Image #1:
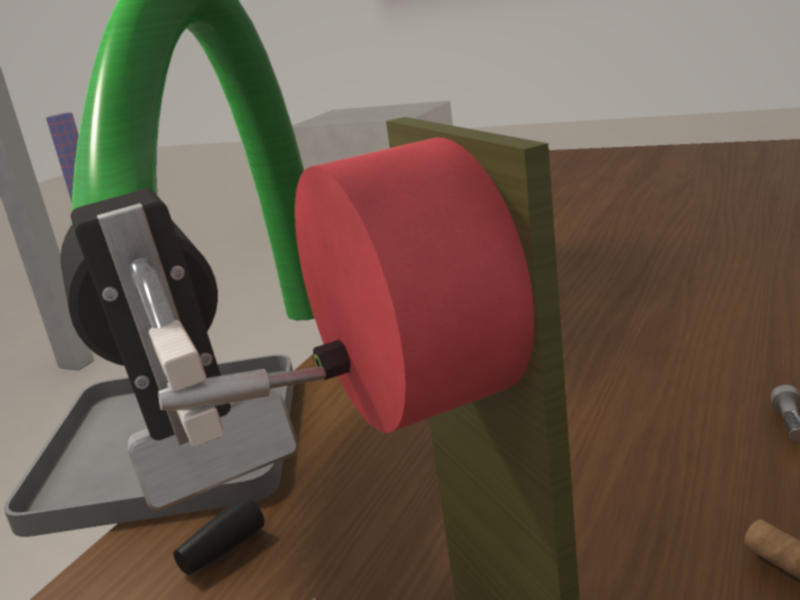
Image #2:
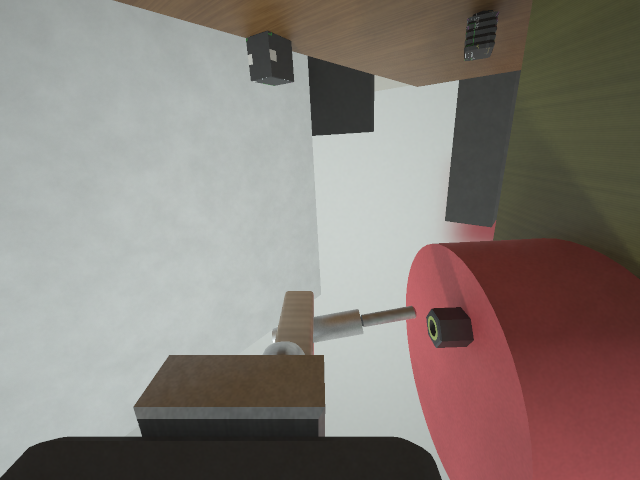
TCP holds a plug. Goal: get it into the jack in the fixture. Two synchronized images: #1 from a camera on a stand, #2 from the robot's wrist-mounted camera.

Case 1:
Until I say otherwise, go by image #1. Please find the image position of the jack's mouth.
(318, 364)
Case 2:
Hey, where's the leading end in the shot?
(324, 372)
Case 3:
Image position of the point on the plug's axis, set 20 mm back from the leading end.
(259, 383)
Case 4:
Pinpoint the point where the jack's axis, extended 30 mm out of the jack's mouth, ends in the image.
(224, 394)
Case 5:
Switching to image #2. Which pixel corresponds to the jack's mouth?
(432, 328)
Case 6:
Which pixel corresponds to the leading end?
(415, 311)
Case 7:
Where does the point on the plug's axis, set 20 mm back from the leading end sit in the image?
(355, 322)
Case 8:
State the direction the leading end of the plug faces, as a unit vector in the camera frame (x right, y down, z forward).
[0.98, -0.20, -0.07]
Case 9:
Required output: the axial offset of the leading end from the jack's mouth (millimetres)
1 mm
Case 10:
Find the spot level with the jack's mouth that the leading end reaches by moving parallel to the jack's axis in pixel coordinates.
(419, 311)
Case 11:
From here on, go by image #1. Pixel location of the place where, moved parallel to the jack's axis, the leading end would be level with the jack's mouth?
(328, 371)
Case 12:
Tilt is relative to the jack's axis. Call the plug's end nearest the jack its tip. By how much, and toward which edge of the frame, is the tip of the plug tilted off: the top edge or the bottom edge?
8° toward the bottom edge
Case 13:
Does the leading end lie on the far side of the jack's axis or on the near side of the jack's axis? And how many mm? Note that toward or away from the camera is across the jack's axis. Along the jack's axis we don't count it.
near side, 10 mm
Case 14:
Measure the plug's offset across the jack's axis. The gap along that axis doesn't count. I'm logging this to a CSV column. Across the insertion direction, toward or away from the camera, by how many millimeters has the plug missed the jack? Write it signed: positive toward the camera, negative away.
10
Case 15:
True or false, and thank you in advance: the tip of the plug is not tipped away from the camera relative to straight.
False
